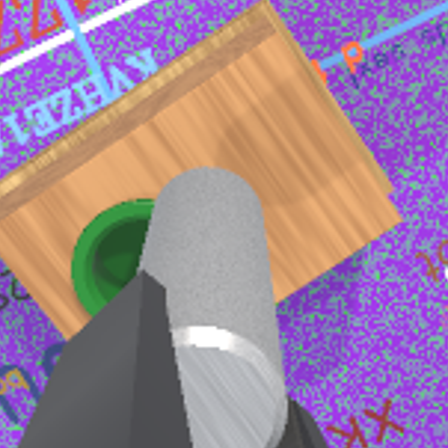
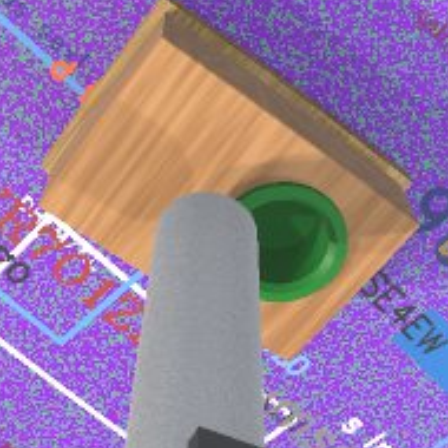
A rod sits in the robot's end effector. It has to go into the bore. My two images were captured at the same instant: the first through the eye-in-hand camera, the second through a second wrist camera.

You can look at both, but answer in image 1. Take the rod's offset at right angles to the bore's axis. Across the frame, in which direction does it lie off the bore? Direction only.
right

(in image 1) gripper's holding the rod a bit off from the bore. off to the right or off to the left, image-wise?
to the right

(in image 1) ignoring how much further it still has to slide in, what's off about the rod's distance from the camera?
it's too close

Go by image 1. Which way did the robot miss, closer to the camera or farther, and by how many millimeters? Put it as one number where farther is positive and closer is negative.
-16.5 mm

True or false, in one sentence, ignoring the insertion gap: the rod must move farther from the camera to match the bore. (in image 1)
True, it must move farther from the camera.

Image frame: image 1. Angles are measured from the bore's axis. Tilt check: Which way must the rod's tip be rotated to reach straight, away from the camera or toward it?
The tip must be rotated 4° toward the camera.

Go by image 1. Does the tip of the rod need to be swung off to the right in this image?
No.

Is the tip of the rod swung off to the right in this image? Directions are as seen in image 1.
Yes.

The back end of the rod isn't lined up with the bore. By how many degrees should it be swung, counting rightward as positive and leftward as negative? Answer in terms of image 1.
+3°
